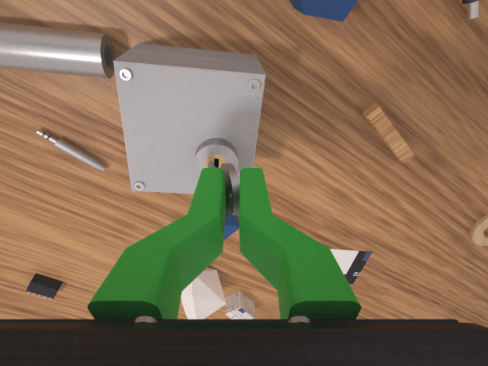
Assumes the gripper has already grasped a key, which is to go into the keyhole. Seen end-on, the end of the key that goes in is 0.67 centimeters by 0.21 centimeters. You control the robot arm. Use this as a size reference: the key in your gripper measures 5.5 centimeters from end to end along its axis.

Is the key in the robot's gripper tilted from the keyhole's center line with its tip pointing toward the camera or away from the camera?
Away

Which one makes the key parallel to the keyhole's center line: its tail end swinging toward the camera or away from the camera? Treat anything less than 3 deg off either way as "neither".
Away

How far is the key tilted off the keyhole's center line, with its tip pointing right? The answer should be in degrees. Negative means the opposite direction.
-12

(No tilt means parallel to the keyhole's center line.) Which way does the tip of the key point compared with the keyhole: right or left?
Left

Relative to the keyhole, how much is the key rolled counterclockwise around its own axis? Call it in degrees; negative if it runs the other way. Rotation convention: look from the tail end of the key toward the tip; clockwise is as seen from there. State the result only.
+6
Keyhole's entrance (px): (216, 164)
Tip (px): (209, 165)
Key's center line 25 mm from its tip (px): (219, 177)
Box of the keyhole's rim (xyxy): [213, 158, 219, 169]
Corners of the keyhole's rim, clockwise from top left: (214, 158), (219, 158), (218, 169), (213, 169)
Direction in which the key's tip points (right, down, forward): [-0.30, -0.28, 0.91]
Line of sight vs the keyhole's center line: 31 deg
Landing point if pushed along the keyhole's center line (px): (209, 162)
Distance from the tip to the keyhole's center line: 3.9 mm
